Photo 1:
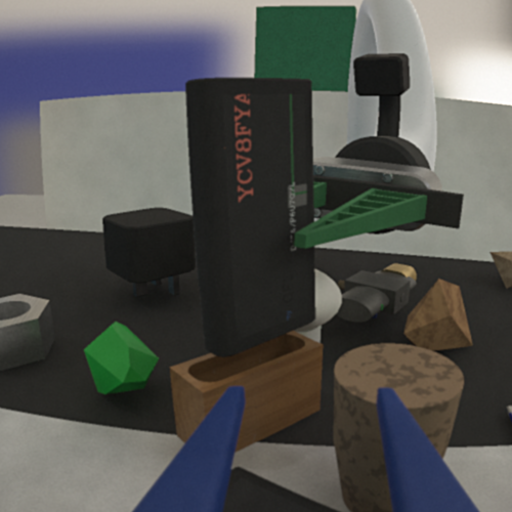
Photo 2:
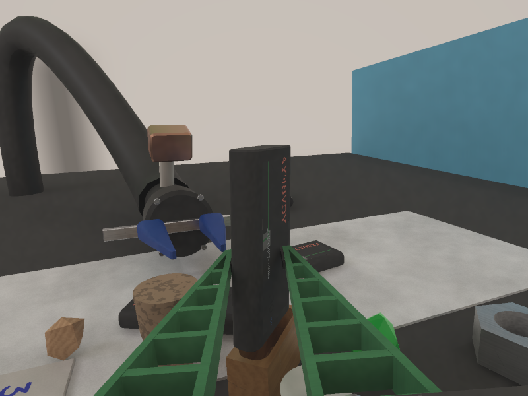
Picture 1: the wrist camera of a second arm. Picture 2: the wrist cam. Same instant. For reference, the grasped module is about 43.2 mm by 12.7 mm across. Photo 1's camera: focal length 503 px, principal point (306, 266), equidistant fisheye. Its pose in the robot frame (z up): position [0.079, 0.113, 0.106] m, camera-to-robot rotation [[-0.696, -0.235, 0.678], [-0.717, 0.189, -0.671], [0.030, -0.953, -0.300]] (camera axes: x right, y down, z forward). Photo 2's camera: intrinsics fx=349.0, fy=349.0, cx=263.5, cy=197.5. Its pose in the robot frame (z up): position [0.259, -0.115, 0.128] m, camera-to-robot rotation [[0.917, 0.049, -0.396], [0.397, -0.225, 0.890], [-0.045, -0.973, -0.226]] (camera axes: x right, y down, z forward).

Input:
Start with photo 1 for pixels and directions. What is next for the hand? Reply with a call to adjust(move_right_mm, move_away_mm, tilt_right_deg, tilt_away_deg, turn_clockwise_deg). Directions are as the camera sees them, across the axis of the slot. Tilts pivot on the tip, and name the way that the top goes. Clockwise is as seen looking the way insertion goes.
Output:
adjust(-4.7, -4.1, 3, 0, 0)
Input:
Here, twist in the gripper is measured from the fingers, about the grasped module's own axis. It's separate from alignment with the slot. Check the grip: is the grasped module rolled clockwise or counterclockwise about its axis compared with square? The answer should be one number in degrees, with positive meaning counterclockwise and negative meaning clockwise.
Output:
-24
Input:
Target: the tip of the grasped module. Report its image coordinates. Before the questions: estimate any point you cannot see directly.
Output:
(263, 333)
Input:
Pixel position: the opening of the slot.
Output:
(249, 356)
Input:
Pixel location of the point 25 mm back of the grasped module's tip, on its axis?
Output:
(259, 262)
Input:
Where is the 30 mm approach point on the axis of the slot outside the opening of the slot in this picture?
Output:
(248, 270)
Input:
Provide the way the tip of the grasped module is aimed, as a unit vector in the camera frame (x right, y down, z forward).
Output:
[0.02, 0.95, 0.31]
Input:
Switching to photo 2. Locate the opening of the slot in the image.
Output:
(268, 329)
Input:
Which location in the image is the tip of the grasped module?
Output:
(263, 325)
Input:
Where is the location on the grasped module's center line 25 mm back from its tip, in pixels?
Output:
(263, 274)
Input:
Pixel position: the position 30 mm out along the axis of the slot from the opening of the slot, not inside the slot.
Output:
(266, 272)
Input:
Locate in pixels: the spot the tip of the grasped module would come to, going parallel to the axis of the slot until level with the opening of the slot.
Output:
(264, 337)
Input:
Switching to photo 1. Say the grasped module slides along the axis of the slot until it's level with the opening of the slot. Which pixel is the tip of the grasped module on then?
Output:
(263, 350)
